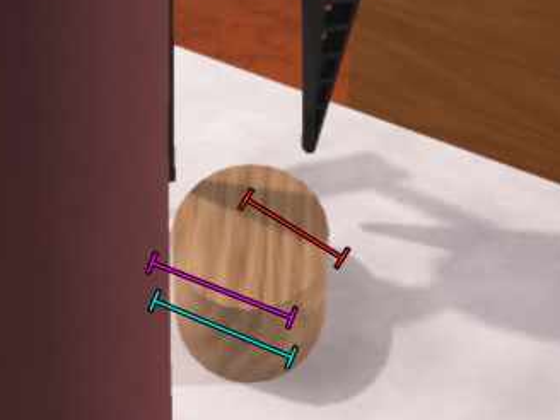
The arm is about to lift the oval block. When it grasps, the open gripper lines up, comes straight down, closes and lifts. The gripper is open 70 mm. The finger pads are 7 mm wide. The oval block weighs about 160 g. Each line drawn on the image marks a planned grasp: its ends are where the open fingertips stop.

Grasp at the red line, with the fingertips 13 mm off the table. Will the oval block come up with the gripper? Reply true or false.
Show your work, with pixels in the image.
Open fingertips: [245, 199] and [342, 258]
Way in: clear.
The fingers overlap it by 28 mm from their tips.
They meet a corner or a slope.
That's too steep for friction to hold.
Answer: false
